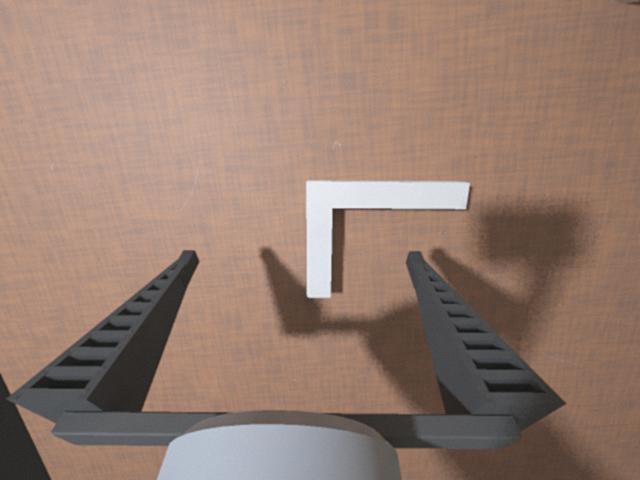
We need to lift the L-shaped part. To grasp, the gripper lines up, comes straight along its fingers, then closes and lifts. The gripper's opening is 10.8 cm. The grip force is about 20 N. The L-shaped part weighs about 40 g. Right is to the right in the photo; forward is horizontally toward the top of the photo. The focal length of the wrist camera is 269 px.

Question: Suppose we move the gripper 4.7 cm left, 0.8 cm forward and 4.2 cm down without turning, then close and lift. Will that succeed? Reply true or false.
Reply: false

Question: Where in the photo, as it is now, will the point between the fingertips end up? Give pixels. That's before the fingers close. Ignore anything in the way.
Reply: [236, 224]

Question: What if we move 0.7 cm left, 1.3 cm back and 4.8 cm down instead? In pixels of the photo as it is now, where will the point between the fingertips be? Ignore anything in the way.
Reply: [297, 251]

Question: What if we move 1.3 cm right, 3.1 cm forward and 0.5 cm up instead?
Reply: [327, 196]

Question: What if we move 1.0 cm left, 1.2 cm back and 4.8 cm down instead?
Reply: [293, 249]

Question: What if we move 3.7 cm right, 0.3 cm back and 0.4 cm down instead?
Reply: [372, 258]
